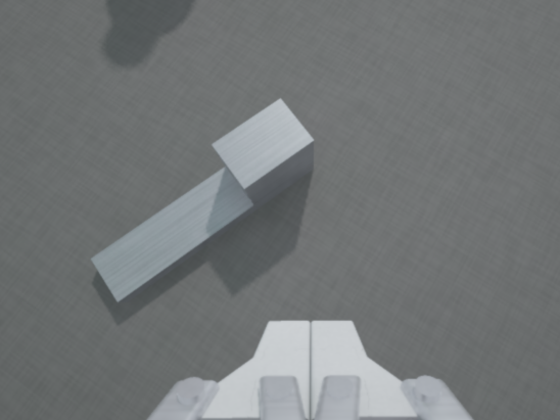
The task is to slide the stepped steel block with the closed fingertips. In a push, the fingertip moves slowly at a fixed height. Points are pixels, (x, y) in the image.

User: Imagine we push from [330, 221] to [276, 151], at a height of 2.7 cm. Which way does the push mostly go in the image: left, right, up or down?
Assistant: up

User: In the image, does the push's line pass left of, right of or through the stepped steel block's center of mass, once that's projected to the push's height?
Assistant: Right of it

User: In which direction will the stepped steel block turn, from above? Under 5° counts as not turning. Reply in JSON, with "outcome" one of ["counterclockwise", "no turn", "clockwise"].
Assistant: {"outcome": "counterclockwise"}
